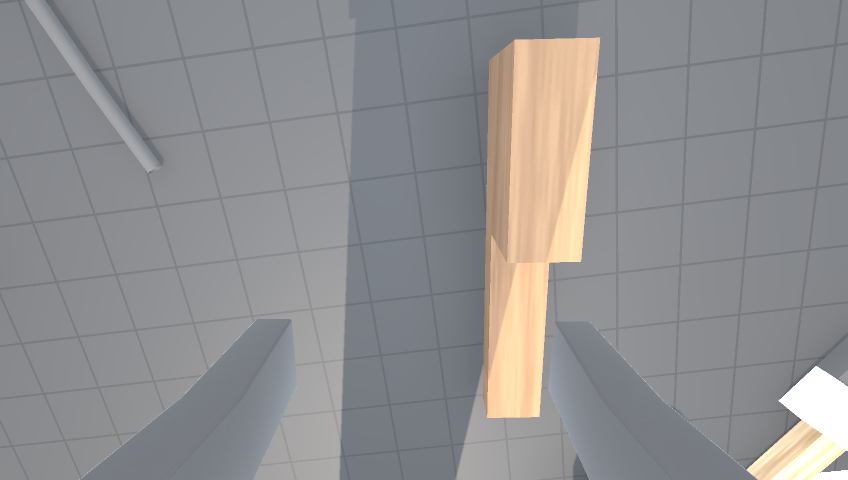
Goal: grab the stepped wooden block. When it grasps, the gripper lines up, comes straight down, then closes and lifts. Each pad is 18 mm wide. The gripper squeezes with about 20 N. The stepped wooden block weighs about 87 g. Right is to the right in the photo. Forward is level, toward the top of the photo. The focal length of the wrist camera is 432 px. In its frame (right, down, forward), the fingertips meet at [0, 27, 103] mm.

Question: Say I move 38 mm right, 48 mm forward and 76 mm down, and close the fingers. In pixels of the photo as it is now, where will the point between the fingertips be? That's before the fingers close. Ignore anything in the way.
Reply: [525, 133]

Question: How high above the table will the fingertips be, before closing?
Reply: 32 mm

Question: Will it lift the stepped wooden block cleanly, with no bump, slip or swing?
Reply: Yes
